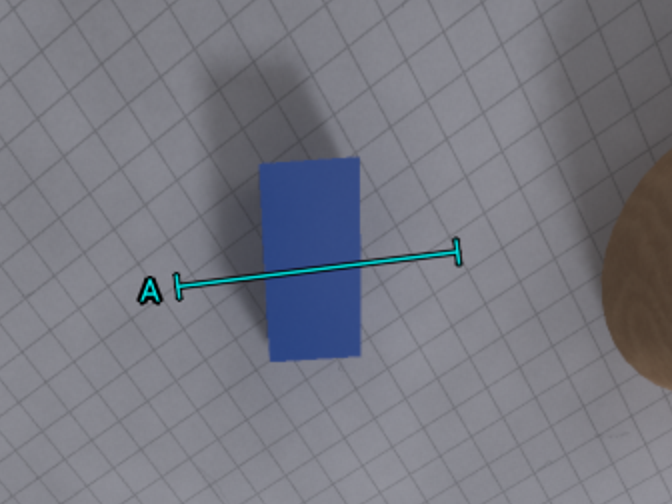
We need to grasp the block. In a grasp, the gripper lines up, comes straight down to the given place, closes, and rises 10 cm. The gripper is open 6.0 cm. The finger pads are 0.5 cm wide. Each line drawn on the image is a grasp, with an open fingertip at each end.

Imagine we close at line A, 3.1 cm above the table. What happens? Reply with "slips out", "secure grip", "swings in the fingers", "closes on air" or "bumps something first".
closes on air
